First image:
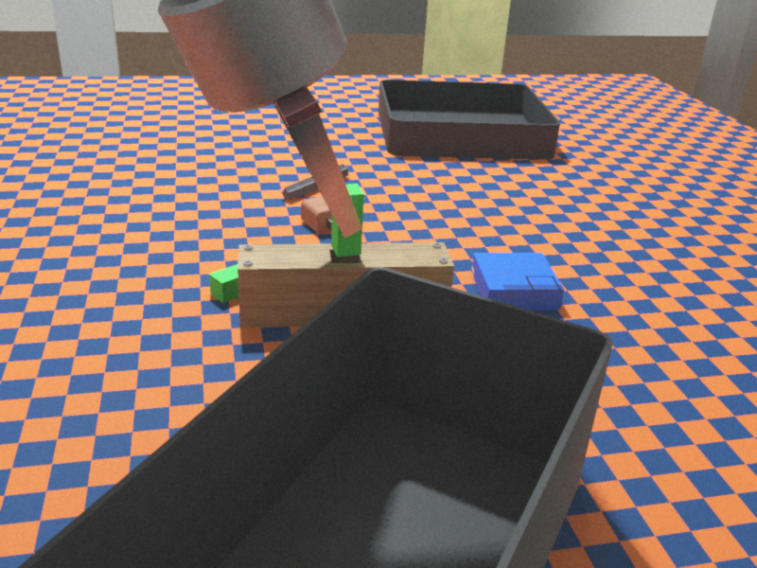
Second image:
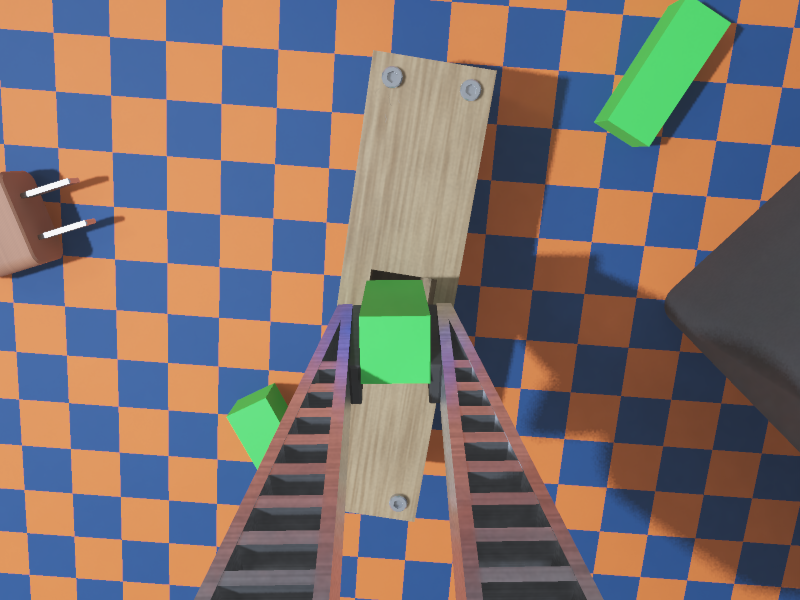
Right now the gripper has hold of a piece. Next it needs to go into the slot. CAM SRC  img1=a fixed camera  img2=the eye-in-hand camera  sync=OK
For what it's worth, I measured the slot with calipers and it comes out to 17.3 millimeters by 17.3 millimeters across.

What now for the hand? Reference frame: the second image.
Turn the piece 10° clockwise, as seen from its back end. Then guide it straight in.
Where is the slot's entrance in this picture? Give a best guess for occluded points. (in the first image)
(345, 256)
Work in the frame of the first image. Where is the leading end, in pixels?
(346, 250)
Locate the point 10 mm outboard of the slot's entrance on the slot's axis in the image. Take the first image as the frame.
(345, 240)
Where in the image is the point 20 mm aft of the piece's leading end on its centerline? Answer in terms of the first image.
(347, 218)
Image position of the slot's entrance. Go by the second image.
(398, 306)
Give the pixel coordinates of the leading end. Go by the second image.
(394, 307)
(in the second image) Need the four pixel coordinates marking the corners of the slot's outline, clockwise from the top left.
(371, 269), (437, 279), (426, 343), (361, 333)
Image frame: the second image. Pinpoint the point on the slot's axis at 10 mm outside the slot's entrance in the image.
(398, 315)
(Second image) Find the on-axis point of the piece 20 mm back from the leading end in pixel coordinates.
(394, 327)
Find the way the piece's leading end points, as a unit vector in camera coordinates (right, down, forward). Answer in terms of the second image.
[-0.01, -0.22, 0.97]
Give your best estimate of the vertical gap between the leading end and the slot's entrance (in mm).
3.3
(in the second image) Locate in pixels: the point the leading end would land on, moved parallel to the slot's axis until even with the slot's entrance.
(394, 304)
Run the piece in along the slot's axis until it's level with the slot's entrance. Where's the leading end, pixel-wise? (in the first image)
(345, 255)
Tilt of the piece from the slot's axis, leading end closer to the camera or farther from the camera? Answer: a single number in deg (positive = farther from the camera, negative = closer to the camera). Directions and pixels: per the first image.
1
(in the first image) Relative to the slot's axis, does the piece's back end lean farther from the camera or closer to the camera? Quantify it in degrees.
1° closer
